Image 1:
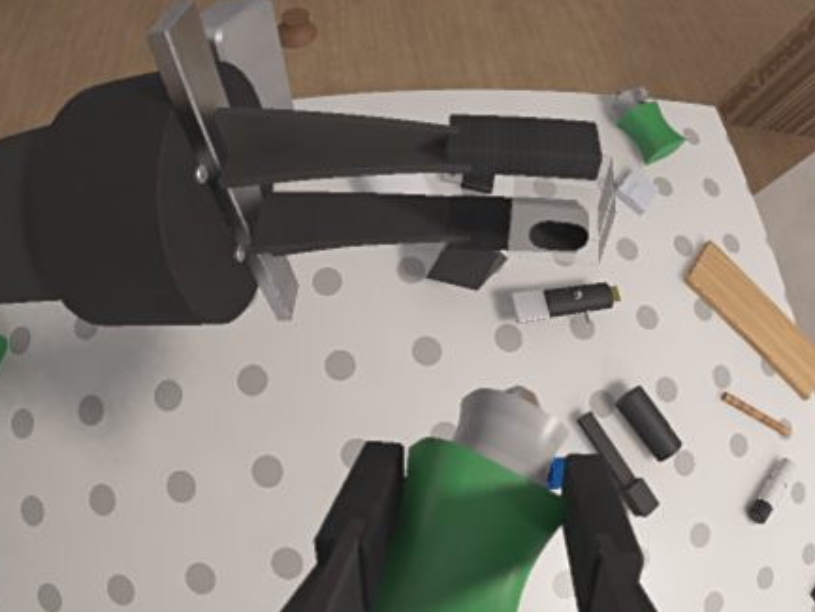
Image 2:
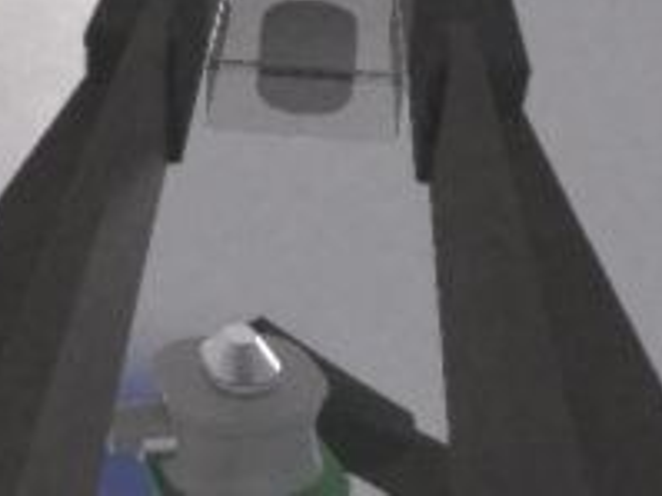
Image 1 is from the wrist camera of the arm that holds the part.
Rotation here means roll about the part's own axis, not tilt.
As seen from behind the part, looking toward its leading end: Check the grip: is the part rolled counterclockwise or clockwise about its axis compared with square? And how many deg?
23° clockwise
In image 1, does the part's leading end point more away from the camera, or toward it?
Away
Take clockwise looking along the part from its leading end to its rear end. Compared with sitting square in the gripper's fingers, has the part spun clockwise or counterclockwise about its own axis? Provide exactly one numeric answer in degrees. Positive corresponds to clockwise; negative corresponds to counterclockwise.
-23
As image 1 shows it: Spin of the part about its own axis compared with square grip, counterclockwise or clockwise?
Clockwise
